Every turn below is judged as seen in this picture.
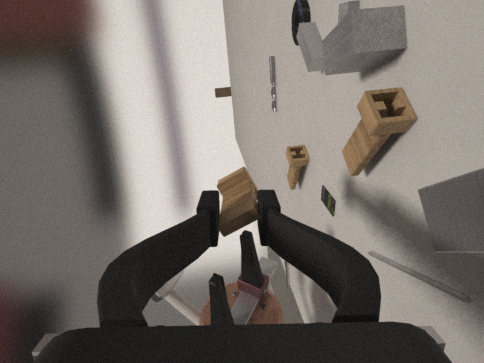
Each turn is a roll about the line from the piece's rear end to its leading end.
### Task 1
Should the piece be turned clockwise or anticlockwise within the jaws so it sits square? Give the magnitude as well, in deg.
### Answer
29 degrees clockwise
